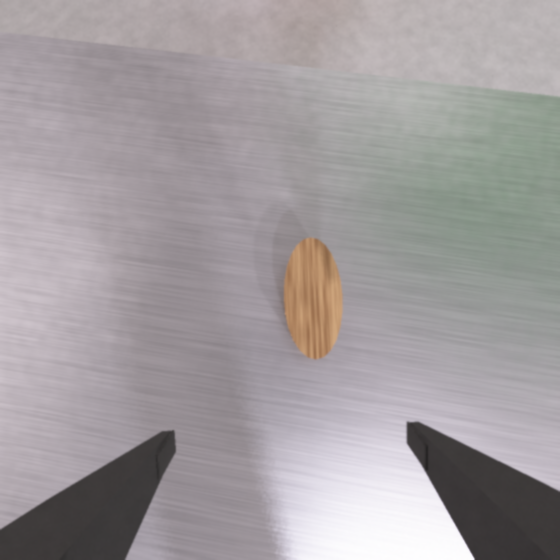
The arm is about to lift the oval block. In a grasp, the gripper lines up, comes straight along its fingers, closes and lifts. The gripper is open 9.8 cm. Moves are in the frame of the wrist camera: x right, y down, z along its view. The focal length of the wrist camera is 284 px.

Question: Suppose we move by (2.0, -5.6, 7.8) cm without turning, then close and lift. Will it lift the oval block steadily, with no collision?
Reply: Yes.

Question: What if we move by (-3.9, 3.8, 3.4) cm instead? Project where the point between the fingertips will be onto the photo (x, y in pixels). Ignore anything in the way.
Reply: (216, 470)

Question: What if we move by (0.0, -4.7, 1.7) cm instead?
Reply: (289, 320)
